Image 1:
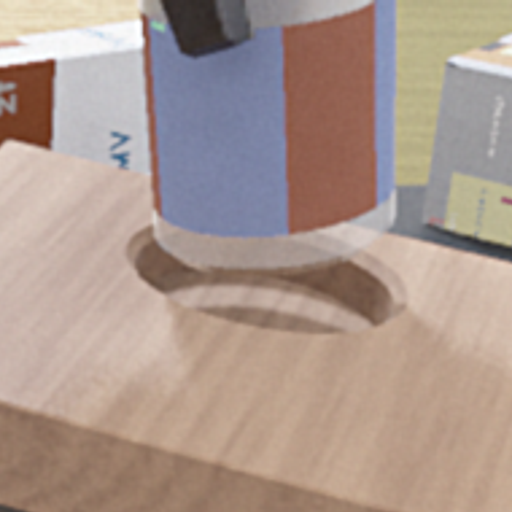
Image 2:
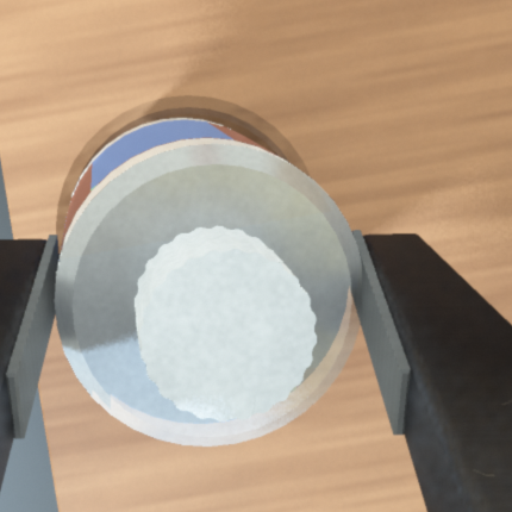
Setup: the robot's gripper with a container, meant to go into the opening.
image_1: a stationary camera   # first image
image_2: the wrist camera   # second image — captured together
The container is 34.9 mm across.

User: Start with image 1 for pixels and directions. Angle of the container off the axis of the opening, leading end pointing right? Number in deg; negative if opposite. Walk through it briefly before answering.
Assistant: Leading end at (273, 234)
30 mm back along its center line: (266, 27)
If it were straight, that would be at (320, 28)
The difference has a component of 52.5 px left
At about 7.22 px/mm, that's 52.5 / 7.22 = 7.3 mm
Its tail end leans asin(7.3 / 30) = 14° that way, so its leading end points right
Final answer: 14
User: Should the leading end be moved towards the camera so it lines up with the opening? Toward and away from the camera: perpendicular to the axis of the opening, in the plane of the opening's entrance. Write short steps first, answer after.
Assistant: Leading end at (273, 234), opening at (266, 271)
Gap along the axis ≈ 5.2 mm
Pushed straight in, it lands at (266, 267)
Its miss has a component of 3.4 px away from the camera
Scale that way ≈ 2.51 px/mm
Offset = 3.4 / 2.51 = 1.4 mm
Final answer: yes
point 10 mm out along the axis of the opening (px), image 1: (281, 206)
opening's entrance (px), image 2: (188, 227)
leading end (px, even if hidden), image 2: (179, 229)
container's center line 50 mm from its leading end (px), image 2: (221, 320)
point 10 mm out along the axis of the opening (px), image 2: (187, 224)
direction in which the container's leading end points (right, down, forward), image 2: [-0.09, -0.18, 0.98]
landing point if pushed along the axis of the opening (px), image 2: (180, 230)
